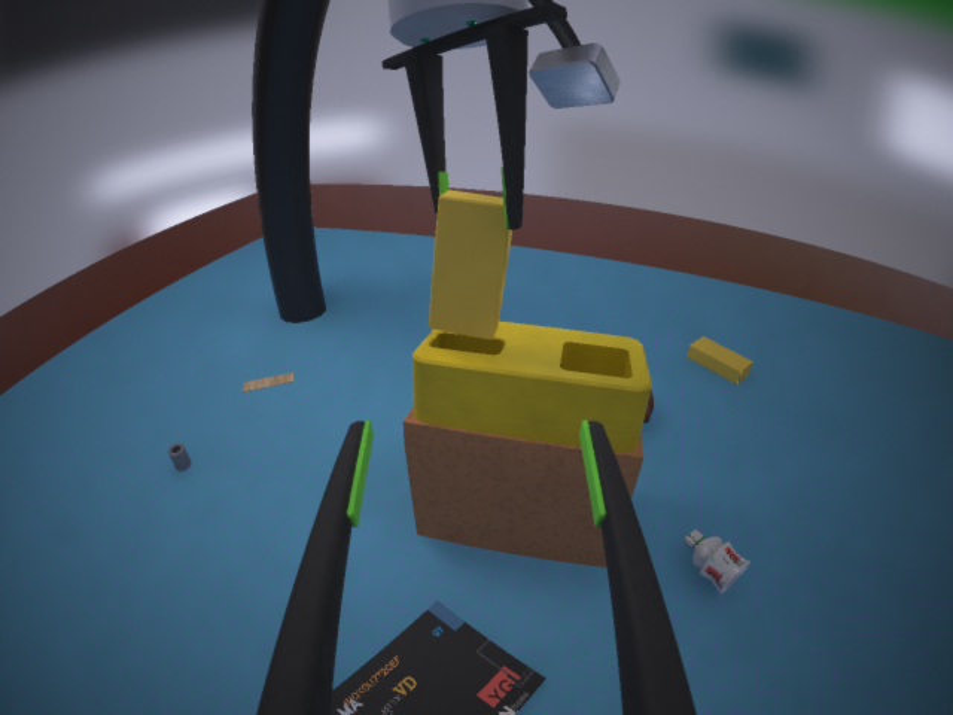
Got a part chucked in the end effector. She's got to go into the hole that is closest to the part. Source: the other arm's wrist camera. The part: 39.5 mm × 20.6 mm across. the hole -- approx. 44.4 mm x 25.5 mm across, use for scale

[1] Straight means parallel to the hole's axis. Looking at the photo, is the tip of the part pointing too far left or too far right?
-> It's pointing too far left.
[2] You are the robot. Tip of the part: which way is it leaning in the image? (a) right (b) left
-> b
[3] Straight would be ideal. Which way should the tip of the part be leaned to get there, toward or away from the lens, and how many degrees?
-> Toward the lens, 6°
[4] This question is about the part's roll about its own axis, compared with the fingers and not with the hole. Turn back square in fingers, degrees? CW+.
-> +31°
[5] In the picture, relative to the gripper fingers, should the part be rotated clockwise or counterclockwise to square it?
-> It should be rotated clockwise.
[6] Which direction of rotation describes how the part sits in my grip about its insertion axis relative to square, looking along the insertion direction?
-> Counterclockwise
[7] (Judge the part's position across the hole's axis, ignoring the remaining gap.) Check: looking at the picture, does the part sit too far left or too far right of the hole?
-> Too far left
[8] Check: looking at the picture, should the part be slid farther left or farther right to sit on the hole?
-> Farther right
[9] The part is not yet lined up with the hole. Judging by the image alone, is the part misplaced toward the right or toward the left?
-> Toward the left
